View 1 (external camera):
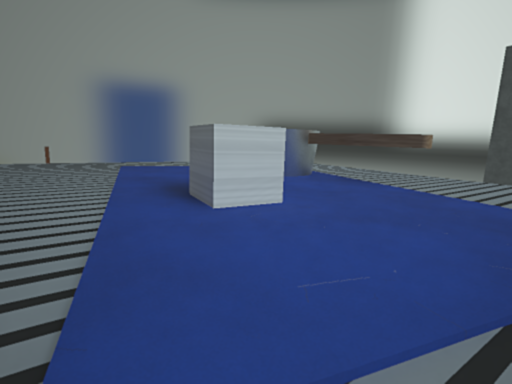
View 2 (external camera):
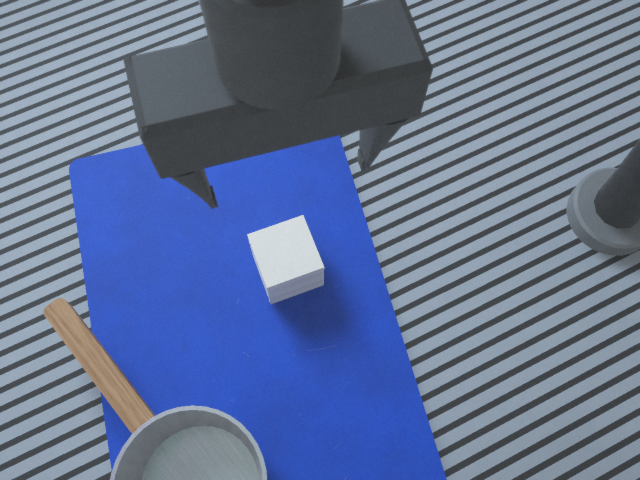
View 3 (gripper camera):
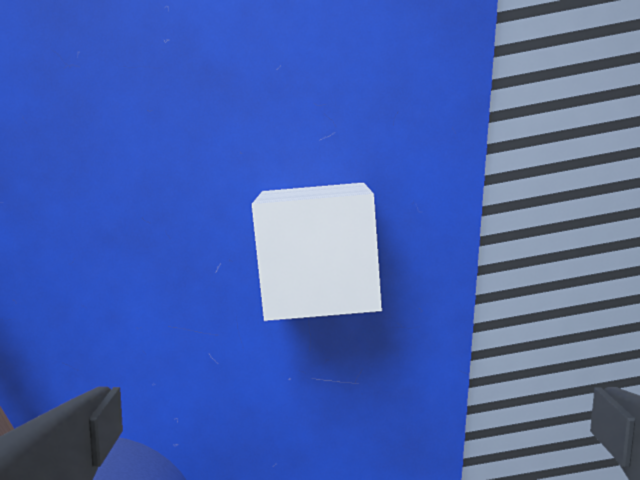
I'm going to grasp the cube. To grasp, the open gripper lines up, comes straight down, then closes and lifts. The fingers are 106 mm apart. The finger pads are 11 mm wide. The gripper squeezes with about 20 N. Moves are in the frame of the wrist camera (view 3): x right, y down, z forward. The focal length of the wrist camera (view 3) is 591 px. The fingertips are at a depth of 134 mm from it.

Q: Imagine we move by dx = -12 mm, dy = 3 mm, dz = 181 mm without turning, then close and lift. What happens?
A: A finger catches its edge, and pushes it aside.
